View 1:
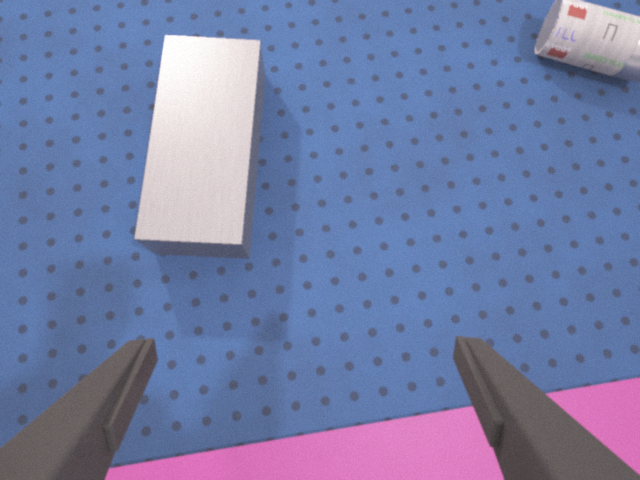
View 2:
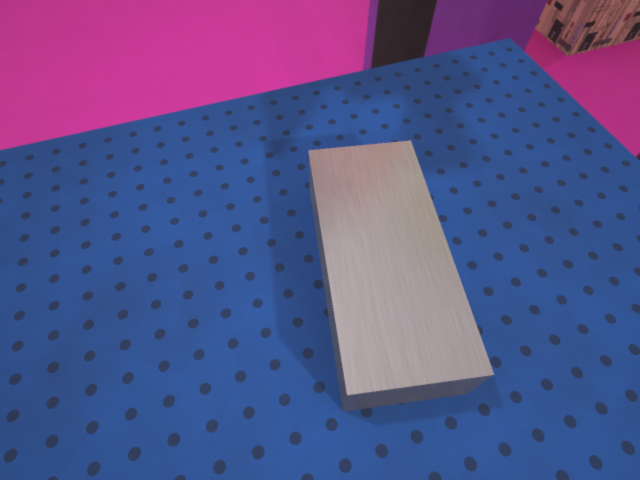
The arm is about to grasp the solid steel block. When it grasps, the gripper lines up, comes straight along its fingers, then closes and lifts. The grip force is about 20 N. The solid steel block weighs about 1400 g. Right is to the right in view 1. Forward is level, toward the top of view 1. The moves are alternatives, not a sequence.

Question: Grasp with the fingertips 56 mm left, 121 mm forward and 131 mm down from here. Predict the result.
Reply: It's held firmly, and lifts cleanly.

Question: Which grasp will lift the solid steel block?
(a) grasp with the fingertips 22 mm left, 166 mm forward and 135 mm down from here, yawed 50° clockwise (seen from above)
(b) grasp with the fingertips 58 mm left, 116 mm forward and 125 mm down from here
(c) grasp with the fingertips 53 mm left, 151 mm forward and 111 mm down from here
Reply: (b)
